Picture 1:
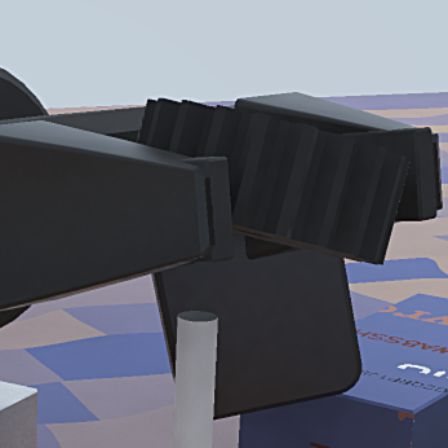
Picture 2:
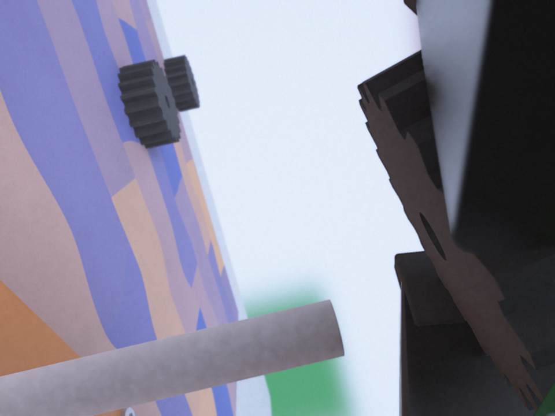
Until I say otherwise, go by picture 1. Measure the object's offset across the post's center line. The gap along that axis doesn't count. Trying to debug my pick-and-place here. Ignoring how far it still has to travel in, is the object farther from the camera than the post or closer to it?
Closer
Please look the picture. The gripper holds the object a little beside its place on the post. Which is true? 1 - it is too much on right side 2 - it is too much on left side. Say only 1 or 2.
1
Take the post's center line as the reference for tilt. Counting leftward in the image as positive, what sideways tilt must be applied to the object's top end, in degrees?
12°
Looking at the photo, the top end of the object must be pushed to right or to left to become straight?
left
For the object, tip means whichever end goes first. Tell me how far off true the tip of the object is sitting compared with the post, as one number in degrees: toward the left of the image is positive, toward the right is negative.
12°
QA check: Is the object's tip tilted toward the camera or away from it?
The tip is tilted 14° toward the camera.
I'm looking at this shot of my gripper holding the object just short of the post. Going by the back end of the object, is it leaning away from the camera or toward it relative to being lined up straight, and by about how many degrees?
Away from the camera, 14°
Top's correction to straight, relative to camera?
14° toward the camera.
